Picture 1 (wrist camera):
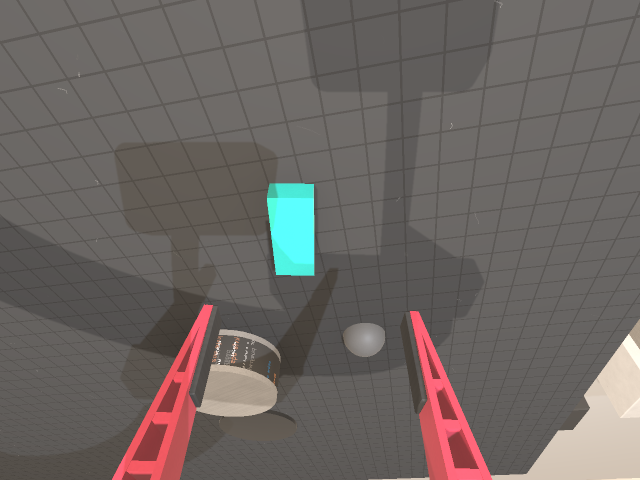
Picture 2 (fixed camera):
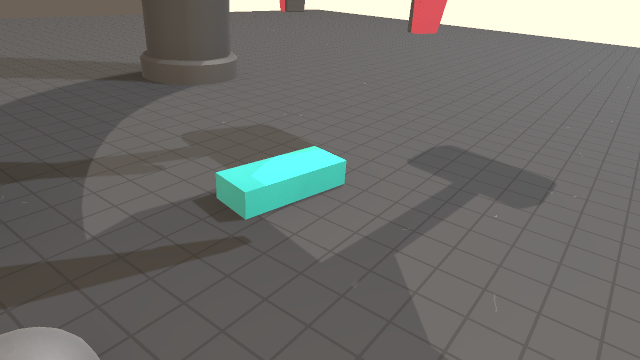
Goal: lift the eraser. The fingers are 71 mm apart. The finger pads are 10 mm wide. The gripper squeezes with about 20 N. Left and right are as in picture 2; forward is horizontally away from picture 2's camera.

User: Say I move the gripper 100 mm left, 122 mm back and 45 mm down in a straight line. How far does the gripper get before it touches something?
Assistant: All the way
